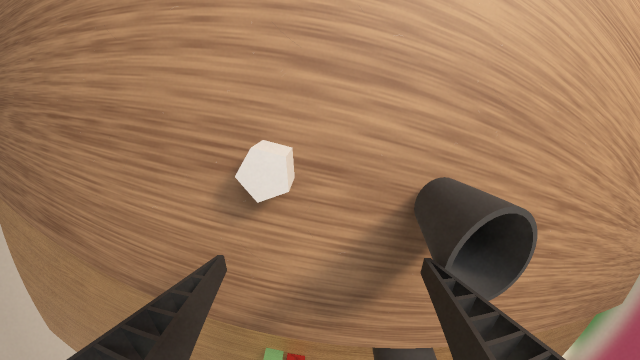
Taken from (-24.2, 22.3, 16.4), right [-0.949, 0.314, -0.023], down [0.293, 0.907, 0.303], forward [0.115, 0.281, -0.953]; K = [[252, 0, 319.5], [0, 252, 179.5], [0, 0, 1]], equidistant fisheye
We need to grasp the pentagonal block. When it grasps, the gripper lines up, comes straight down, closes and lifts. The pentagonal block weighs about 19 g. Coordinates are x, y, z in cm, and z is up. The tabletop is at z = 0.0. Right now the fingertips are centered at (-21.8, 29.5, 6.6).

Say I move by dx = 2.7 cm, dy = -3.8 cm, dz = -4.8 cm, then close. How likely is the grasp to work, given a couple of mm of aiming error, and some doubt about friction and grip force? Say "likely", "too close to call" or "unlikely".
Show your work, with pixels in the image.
Open fingertips: (194, 181) and (344, 184)
Their height above the table: 1.8 cm
Way in: clear.
The fingers overlap it by 1.1 cm from their tips.
Width at the pads: 3.0 cm
Once gripped, the pads press on it about 20° from head-on.
Weight: about 19 g
Center of mass: (268, 169), 0.8 cm horizontally from the middle of where it's gripped
The pads can hold that.
Answer: likely

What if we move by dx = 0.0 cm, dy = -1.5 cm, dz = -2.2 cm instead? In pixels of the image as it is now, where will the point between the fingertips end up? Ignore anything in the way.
(315, 222)

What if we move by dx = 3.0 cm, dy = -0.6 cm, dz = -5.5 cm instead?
(280, 222)

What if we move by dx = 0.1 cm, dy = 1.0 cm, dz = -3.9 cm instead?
(327, 243)
